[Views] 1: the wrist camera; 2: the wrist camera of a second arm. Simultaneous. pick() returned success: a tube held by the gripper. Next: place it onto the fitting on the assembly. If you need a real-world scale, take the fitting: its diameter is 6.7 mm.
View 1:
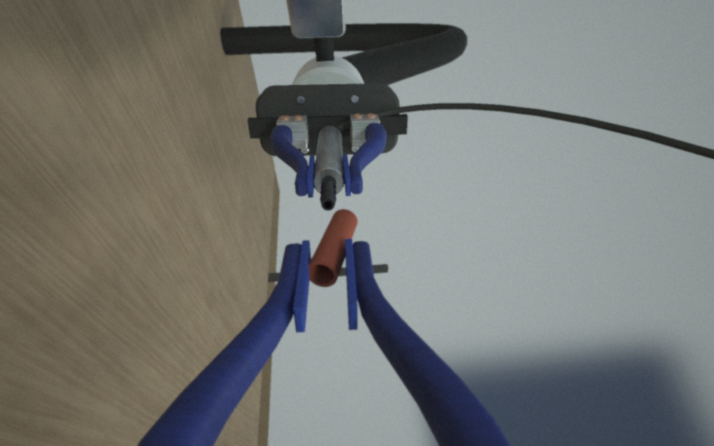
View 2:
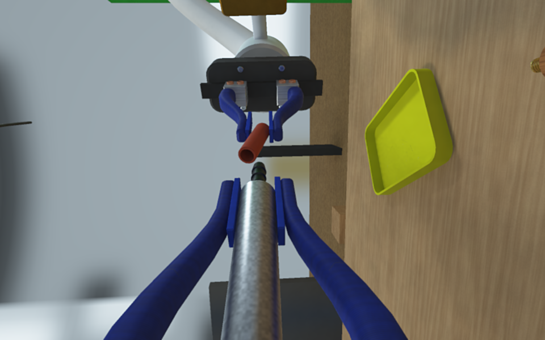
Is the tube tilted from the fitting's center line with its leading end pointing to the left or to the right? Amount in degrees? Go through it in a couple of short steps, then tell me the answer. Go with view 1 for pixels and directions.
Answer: Leading end at (345, 220)
30 mm back along its center line: (323, 270)
If it were straight, that would be at (347, 270)
The difference has a component of 24.0 px to the left
At about 3.41 px/mm, that's 24.0 / 3.41 = 7.0 mm
Its rear end leans asin(7.0 / 30) = 13° that way, so its leading end points to the right
So: Right, 13°
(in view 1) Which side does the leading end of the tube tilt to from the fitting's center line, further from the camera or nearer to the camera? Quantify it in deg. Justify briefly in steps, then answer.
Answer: Leading end at (345, 220)
30 mm back along its center line: (323, 270)
If it were straight, that would be at (347, 270)
The difference has a component of 0.7 px further from the camera
At about 2.73 px/mm, that's 0.7 / 2.73 = 0.3 mm
Its rear end leans asin(0.3 / 30) = 1° that way, so its leading end points nearer to the camera
So: Nearer, 1°
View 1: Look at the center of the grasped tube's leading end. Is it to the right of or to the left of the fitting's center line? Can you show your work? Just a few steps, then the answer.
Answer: Leading end at (345, 220), fitting at (328, 204)
Gap along the axis ≈ 11.7 mm
Pushed straight on, it lands at (344, 205)
Its miss has a component of 16.3 px to the right
Scale that way ≈ 2.57 px/mm
Offset = 16.3 / 2.57 = 6.3 mm
So: Right
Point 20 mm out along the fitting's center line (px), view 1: (327, 231)
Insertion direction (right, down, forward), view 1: [-0.05, -0.50, 0.86]
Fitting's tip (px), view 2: (259, 166)
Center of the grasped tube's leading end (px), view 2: (246, 155)
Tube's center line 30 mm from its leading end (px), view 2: (261, 131)
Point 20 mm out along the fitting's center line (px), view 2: (260, 147)
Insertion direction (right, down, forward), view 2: [0.02, 0.52, -0.86]
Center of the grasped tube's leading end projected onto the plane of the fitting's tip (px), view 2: (245, 167)
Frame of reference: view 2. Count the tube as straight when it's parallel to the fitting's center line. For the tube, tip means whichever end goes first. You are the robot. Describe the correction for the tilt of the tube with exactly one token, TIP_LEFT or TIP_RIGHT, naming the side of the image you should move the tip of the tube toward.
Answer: TIP_RIGHT
